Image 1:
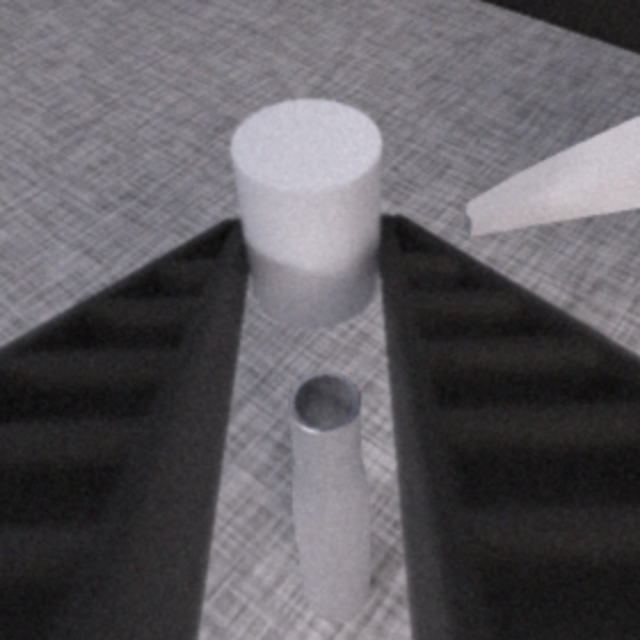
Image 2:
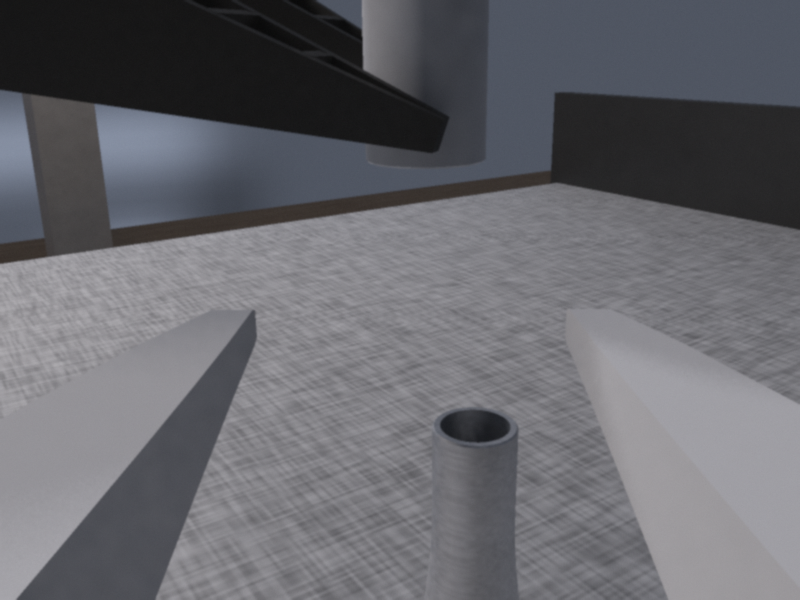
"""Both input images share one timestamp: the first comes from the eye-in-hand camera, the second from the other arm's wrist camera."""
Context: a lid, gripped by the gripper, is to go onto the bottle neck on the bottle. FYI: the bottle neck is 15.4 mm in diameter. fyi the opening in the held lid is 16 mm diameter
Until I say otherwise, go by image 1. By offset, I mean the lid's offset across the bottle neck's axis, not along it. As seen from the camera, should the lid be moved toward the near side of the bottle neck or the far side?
far
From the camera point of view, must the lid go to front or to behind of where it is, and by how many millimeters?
To behind, 8.9 mm
